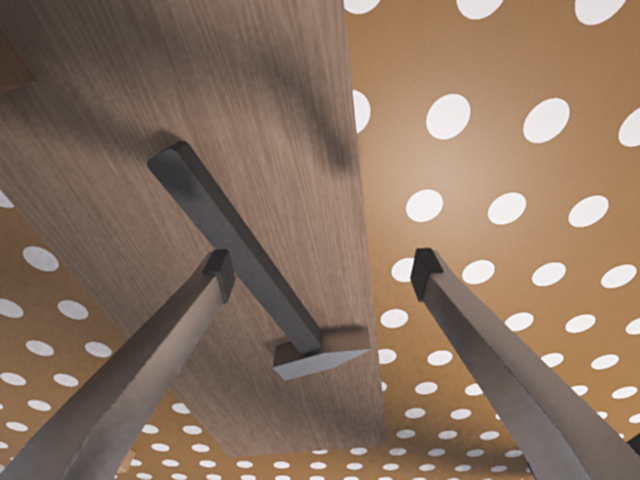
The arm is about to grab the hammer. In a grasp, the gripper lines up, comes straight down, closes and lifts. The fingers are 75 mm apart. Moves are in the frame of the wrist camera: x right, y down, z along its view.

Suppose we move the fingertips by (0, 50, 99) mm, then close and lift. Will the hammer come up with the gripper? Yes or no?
Yes
